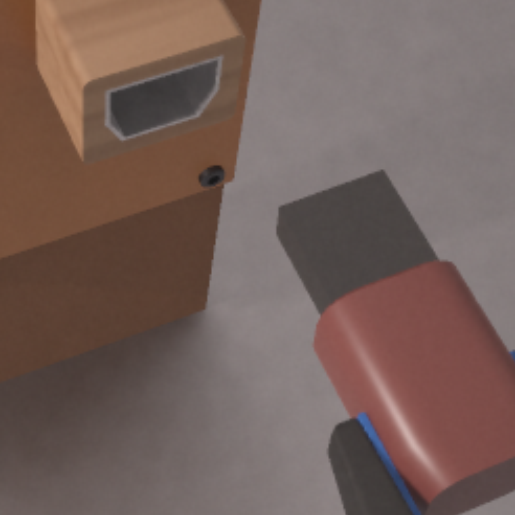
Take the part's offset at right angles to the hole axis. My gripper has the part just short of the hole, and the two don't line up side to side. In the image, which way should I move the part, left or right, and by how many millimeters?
Left, 13.3 mm

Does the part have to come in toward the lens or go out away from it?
in

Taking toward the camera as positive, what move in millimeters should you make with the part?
8.3 mm
